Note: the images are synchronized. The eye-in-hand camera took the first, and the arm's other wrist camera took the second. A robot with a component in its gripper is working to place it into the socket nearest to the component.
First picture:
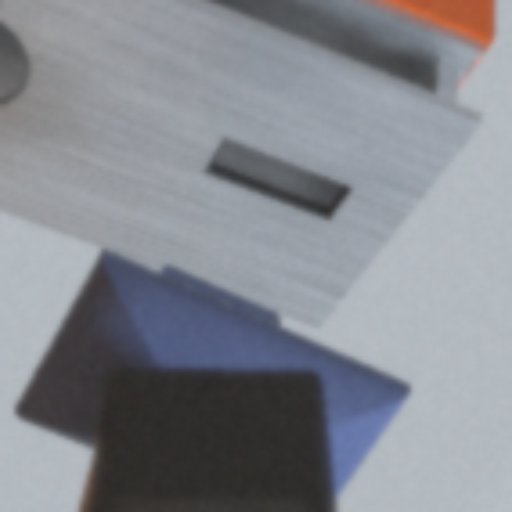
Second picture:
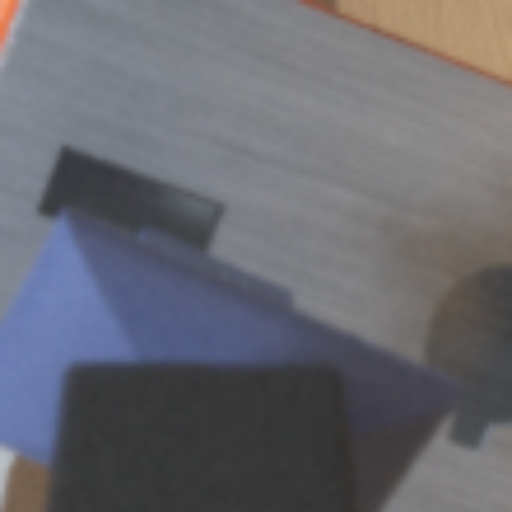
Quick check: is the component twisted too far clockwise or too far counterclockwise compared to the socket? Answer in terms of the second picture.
clockwise

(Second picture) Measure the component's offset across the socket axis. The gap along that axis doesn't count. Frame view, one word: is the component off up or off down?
down

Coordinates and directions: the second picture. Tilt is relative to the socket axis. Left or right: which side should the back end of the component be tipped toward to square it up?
Right

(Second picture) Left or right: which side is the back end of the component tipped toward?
Left

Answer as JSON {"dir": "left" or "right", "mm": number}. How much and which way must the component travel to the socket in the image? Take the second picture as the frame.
{"dir": "left", "mm": 5.0}

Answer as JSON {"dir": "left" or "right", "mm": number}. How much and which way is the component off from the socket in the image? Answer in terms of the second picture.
{"dir": "right", "mm": 5.0}

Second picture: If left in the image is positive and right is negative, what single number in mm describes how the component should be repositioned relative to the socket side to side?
+5.0 mm

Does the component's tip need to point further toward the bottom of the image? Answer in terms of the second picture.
Yes

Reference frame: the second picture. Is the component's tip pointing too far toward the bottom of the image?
No

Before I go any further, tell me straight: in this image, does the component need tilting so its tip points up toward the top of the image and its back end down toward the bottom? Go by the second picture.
No
